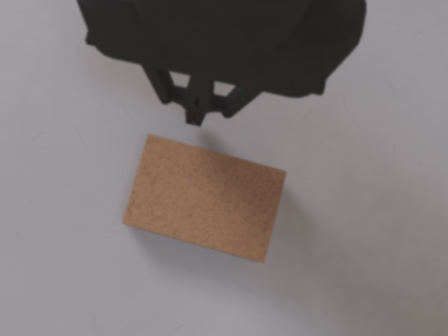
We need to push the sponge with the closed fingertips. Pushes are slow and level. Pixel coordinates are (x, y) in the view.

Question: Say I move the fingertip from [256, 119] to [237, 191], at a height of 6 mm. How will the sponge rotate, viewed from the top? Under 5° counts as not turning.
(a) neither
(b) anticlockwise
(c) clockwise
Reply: c

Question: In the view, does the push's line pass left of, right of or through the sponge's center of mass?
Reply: Right of it

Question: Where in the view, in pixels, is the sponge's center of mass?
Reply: [203, 198]

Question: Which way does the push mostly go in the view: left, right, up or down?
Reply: down
